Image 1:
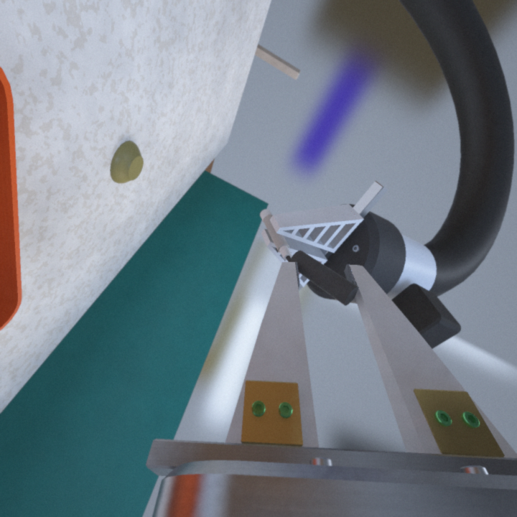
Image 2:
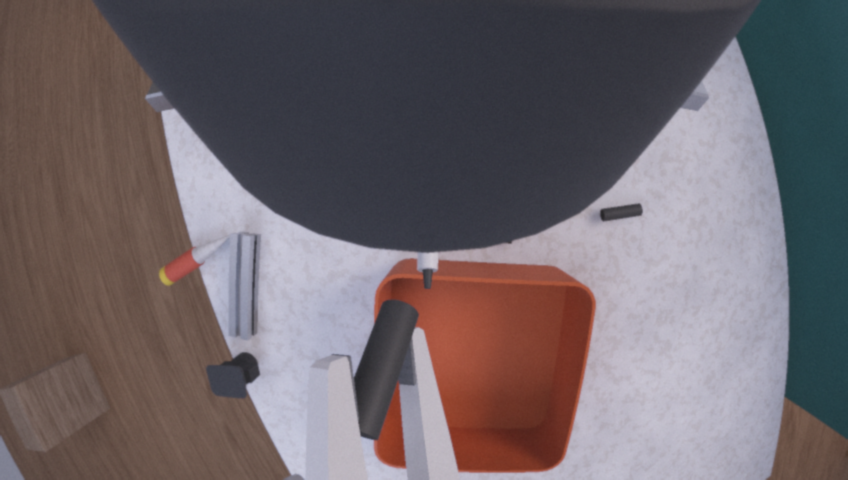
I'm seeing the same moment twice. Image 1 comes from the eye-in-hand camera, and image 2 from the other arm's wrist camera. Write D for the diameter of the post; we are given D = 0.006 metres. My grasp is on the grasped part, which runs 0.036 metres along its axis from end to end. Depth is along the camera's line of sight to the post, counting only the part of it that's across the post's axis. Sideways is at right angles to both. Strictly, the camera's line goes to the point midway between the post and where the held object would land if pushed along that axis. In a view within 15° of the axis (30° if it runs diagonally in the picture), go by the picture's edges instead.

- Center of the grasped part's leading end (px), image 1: [296, 258]
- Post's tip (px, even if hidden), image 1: [290, 262]
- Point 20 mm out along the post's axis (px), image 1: [304, 288]
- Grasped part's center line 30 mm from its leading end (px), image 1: [340, 288]
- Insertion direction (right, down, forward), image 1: [-0.26, -0.68, 0.69]
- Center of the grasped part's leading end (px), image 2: [400, 309]
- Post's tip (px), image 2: [427, 288]
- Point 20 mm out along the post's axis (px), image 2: [427, 362]
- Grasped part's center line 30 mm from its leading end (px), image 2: [364, 410]
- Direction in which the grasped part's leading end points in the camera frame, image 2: [0.27, -0.75, 0.60]
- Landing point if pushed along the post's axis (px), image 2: [400, 291]
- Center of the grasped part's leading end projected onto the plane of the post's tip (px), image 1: [292, 252]
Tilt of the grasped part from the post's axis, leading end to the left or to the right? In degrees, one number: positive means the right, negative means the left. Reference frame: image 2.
+16
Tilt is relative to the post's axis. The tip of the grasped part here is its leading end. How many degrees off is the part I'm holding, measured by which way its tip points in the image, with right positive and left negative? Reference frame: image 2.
16°
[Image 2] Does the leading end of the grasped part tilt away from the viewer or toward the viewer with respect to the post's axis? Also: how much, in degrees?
Away, 18°
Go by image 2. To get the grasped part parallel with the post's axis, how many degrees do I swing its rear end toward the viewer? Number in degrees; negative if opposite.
-18
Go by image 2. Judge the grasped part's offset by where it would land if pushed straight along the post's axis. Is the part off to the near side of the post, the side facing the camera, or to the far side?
far
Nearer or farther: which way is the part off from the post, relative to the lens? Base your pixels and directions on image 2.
Farther
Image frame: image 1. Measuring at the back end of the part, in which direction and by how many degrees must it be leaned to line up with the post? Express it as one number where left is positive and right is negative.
+23°
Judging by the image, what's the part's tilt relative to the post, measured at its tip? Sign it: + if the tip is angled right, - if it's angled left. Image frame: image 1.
-23°
